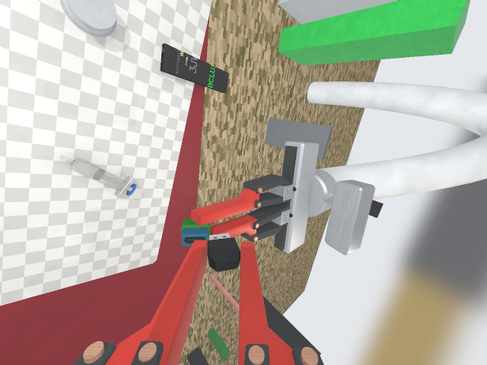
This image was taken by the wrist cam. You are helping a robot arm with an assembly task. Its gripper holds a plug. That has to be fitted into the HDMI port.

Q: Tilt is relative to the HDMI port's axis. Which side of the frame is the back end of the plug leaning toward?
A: Right
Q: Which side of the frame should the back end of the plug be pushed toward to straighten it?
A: Left
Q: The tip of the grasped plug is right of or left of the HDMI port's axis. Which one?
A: Right
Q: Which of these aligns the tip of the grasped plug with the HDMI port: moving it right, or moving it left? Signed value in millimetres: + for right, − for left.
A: -17
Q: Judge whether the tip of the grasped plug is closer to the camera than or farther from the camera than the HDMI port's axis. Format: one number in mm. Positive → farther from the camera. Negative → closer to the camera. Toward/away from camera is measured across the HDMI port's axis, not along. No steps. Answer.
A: -5
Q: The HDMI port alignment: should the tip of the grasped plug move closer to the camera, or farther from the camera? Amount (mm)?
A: Farther, 5 mm
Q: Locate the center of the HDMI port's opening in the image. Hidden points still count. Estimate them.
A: [194, 240]
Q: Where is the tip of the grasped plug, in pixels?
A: [219, 236]
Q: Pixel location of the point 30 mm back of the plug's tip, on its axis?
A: [227, 265]
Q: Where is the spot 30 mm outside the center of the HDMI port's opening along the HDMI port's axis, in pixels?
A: [191, 269]
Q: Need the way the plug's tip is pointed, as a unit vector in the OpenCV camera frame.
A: [-0.27, -0.25, 0.93]
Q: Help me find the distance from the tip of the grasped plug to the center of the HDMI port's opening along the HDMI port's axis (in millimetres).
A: 5 mm
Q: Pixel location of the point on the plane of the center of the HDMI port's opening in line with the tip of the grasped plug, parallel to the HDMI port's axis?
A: [218, 233]
